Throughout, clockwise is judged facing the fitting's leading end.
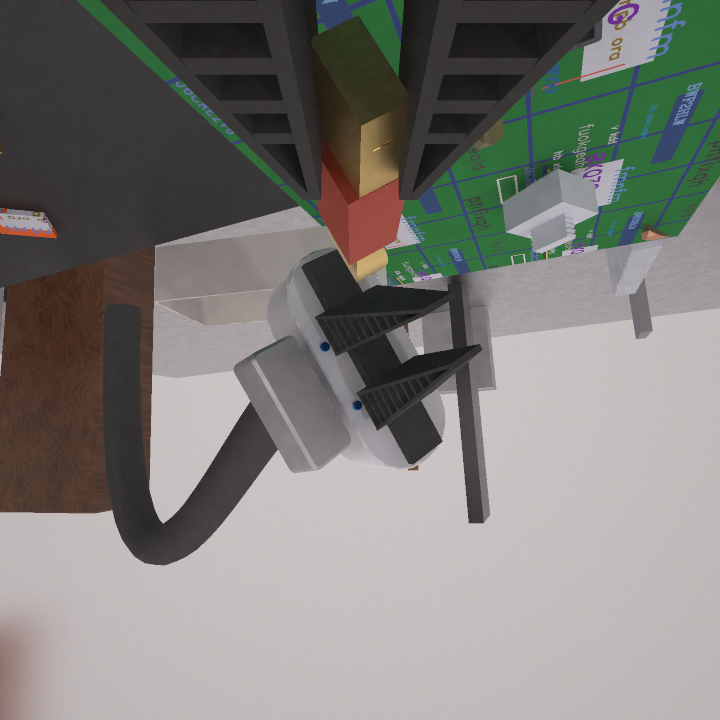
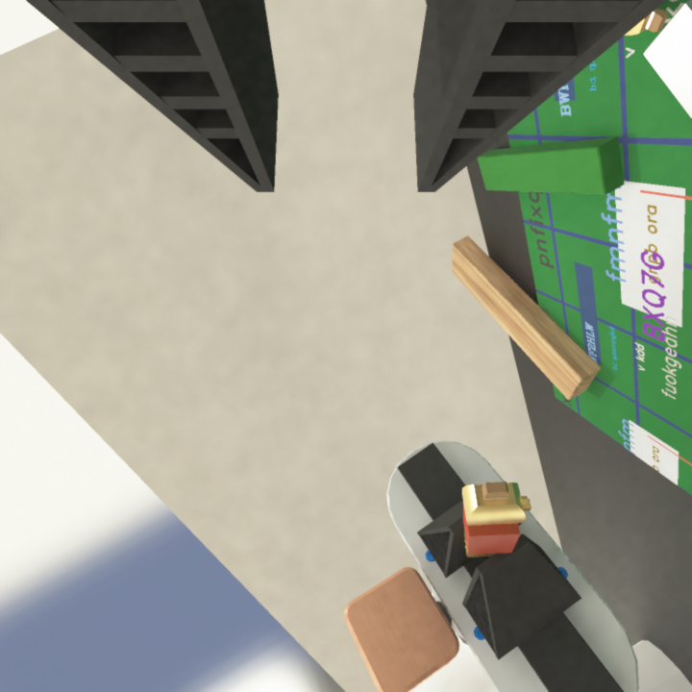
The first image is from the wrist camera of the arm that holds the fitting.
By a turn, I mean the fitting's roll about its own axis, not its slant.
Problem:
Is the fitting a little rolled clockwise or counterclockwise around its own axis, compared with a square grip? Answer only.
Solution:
Clockwise

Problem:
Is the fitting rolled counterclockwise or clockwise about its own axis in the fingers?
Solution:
Clockwise
